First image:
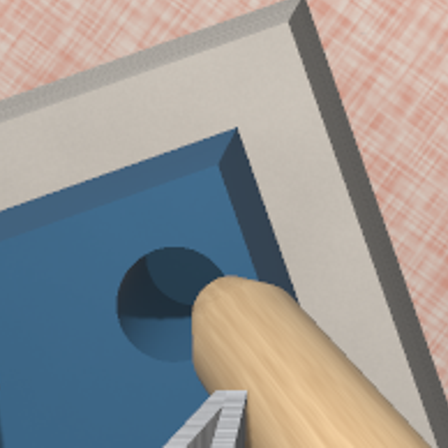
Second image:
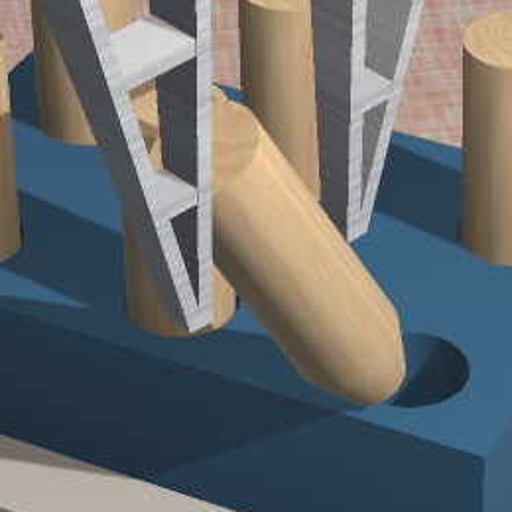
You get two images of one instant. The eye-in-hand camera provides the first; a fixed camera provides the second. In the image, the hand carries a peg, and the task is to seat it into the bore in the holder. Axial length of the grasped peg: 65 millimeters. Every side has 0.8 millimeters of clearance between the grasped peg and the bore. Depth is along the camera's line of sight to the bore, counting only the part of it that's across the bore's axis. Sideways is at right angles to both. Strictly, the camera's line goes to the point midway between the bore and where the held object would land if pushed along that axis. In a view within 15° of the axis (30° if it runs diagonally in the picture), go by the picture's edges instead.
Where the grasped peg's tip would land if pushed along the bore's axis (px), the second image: (373, 396)
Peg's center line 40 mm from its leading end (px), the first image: (327, 442)
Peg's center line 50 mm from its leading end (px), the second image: (244, 204)
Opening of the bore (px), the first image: (174, 304)
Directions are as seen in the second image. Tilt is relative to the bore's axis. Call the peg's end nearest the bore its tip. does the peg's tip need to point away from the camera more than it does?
no
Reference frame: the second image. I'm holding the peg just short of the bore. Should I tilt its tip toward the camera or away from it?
Toward the camera.
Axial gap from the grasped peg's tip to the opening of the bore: 4.5 mm
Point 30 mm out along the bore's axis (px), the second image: (409, 223)
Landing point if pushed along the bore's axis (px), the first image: (227, 298)
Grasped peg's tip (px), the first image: (224, 308)
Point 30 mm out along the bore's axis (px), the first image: (136, 389)
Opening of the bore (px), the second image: (409, 369)
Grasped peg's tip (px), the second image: (373, 375)
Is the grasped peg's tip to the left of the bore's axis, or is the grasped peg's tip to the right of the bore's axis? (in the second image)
Left
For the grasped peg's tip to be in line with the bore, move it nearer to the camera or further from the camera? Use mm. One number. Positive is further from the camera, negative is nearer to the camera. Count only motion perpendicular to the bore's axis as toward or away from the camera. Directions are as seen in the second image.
7.3
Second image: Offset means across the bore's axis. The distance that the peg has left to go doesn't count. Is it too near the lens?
Yes
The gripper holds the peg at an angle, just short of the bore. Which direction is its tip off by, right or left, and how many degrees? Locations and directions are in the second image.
Right, 23 degrees
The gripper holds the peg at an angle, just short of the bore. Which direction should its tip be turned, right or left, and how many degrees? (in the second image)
Left, 23 degrees
